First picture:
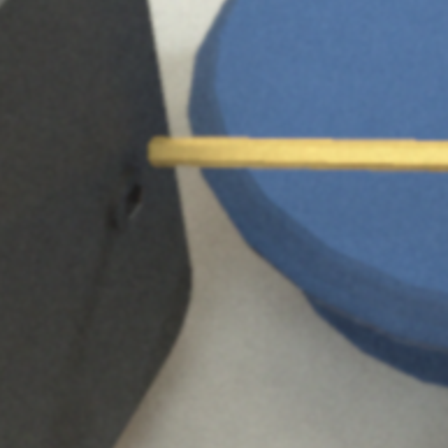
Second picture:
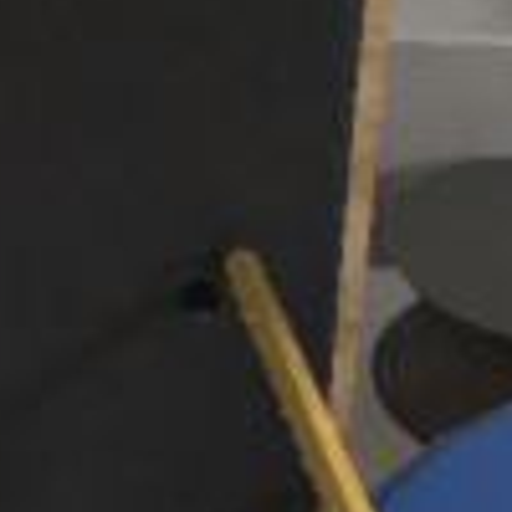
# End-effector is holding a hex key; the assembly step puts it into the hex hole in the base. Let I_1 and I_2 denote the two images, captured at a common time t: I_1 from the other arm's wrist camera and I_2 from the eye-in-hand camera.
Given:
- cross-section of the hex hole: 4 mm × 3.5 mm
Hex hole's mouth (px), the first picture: [134, 200]
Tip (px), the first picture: [152, 151]
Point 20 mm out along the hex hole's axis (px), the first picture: [300, 253]
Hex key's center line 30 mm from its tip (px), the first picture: [427, 156]
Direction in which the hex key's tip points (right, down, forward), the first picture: [-0.97, -0.01, 0.23]
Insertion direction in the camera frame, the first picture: [-0.92, -0.26, 0.30]
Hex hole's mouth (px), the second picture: [199, 299]
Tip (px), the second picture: [240, 262]
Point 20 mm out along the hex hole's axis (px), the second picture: [186, 451]
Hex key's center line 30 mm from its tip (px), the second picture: [326, 460]
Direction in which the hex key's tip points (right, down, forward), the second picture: [-0.28, -0.63, 0.73]
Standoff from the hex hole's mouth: 1.1 mm
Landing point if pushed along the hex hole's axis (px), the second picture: [240, 255]
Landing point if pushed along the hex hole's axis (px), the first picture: [143, 148]

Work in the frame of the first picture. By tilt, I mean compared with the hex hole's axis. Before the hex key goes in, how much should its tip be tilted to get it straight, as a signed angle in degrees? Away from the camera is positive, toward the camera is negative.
+3°

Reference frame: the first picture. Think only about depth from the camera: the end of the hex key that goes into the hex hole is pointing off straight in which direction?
Toward the camera

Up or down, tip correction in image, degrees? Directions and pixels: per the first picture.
Up 15°

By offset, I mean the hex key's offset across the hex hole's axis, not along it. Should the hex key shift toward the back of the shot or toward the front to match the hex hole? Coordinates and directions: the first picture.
Toward the back

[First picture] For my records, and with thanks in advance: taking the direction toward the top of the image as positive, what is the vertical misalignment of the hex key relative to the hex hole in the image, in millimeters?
+5.7 mm

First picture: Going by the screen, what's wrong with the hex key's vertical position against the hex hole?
It's high

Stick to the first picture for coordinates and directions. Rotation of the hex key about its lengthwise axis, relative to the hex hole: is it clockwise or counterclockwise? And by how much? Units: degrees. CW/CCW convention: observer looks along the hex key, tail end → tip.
Hard to tell from this view: somewhere between 37 degrees clockwise and 1 degree counterclockwise. I'd look again from closer, or from another side.

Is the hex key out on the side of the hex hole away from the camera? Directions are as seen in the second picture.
No

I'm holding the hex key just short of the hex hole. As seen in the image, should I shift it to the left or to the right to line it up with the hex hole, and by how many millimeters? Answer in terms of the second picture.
To the left, 3.2 mm

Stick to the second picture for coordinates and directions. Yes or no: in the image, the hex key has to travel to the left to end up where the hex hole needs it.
Yes
